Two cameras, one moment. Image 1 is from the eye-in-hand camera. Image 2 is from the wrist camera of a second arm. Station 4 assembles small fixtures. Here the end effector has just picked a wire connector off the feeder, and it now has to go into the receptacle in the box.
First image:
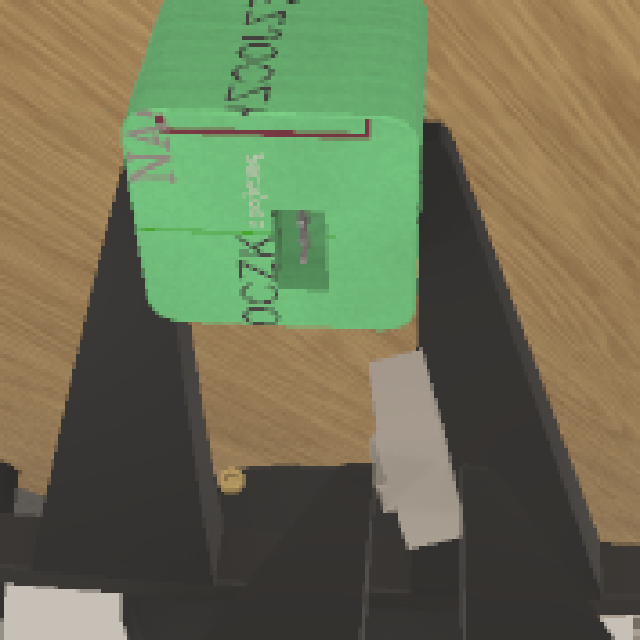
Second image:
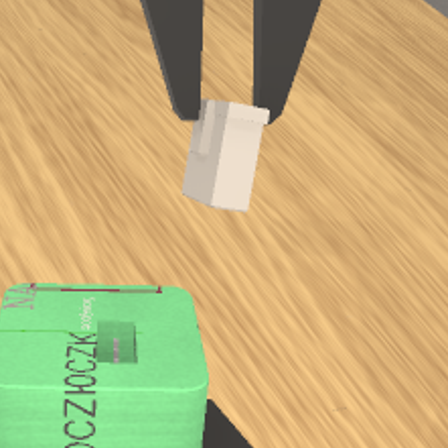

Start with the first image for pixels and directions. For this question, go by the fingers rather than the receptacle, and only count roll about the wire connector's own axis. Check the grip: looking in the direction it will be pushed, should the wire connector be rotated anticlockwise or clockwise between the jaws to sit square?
It should be rotated clockwise between the jaws.

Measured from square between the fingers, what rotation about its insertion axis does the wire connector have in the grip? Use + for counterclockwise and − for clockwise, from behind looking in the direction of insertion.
14°

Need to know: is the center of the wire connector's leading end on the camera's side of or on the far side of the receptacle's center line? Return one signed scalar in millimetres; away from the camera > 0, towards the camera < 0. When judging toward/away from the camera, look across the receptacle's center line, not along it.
-2.0

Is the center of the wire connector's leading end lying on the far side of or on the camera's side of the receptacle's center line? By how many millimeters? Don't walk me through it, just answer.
camera's side, 2.0 mm

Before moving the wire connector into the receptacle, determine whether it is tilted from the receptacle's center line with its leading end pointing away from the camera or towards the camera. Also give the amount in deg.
away, 14 degrees

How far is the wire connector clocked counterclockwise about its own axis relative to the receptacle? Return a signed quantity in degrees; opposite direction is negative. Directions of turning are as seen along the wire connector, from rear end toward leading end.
13

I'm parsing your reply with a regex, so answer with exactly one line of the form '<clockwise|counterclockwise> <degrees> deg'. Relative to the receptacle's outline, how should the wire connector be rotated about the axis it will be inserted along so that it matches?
clockwise 13 deg

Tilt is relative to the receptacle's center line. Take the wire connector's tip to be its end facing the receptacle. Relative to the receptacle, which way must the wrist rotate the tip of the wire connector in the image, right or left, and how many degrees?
Right, 7 degrees

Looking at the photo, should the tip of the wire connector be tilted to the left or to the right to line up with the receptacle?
To the right.
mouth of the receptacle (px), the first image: (300, 251)
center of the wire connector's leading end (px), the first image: (407, 400)
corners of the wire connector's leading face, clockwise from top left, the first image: (367, 360), (421, 347), (446, 438), (394, 450)
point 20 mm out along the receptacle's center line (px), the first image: (282, 384)
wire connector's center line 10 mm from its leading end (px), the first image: (418, 462)
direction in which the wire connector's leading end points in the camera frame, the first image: [-0.13, -0.50, 0.85]
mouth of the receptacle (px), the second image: (116, 341)
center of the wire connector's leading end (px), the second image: (212, 203)
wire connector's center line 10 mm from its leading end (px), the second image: (225, 134)
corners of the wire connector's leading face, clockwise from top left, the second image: (181, 194), (214, 199), (247, 213), (210, 207)
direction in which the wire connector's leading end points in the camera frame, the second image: [-0.16, 0.96, 0.22]
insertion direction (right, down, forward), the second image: [-0.03, 0.90, 0.44]
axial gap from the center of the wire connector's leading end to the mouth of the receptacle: 22.3 mm
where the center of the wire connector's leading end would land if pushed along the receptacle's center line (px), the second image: (200, 339)
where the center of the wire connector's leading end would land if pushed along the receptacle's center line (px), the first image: (415, 249)

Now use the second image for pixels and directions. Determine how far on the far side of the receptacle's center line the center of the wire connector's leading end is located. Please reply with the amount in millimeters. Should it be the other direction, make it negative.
2.2

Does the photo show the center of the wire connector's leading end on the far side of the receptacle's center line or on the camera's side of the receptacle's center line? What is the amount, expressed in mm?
far side, 2.2 mm
